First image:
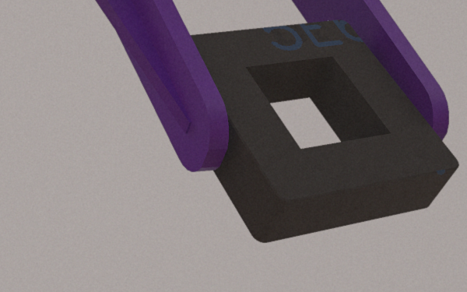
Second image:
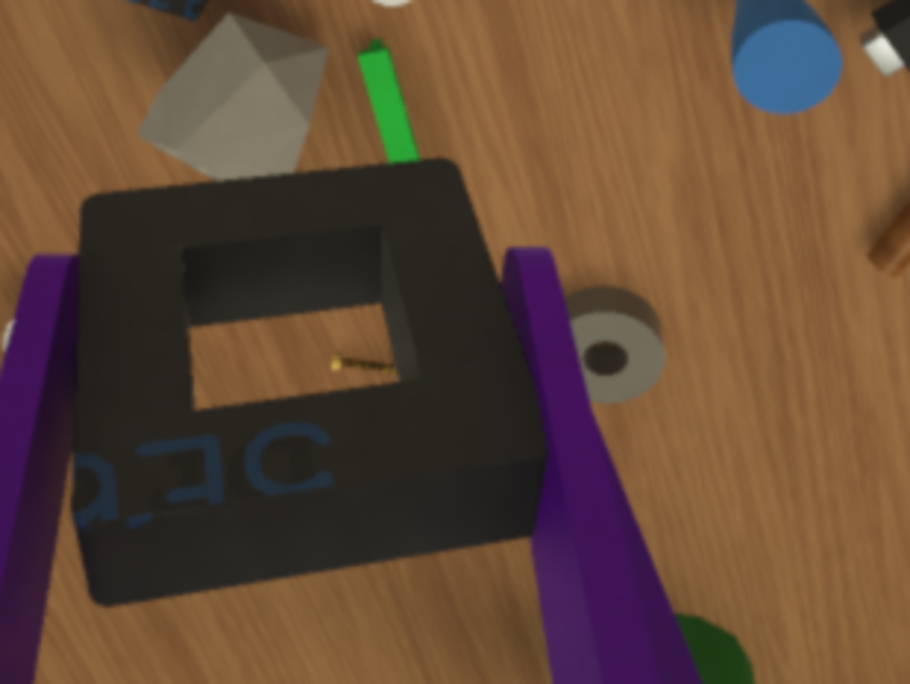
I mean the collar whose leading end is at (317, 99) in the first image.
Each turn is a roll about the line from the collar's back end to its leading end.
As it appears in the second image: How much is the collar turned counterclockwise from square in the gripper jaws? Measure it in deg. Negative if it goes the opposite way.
7
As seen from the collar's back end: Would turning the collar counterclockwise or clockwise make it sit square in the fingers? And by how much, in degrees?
counterclockwise, 7°
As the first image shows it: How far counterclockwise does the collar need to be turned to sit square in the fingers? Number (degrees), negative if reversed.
-7
